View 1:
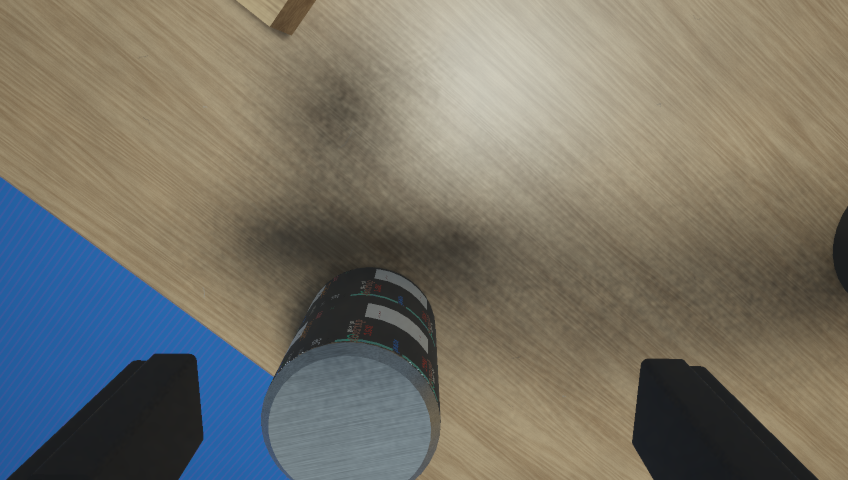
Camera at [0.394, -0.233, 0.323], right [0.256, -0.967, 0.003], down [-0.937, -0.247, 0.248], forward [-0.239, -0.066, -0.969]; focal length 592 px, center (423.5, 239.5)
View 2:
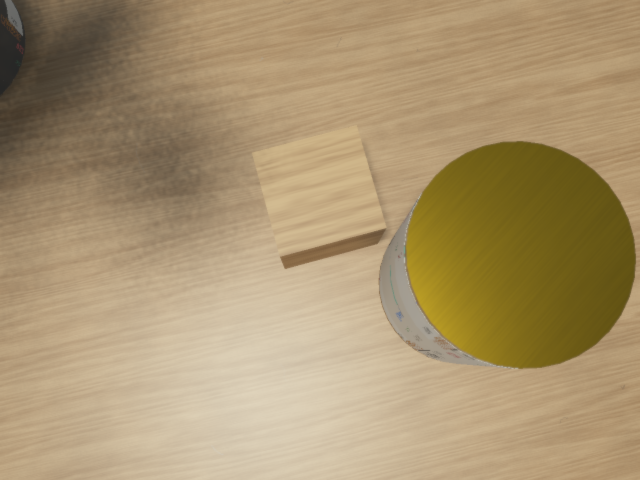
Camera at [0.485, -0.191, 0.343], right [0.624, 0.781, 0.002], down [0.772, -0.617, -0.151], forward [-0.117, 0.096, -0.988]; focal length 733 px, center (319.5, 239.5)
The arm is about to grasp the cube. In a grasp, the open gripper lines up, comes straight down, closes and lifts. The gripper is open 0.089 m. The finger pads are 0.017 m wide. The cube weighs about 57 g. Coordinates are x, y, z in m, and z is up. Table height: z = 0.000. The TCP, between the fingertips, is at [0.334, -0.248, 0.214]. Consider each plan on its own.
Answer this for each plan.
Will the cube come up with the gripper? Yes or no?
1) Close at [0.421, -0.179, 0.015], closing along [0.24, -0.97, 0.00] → No
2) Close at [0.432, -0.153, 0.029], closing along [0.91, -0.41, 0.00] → Yes
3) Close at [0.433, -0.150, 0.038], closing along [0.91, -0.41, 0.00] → Yes
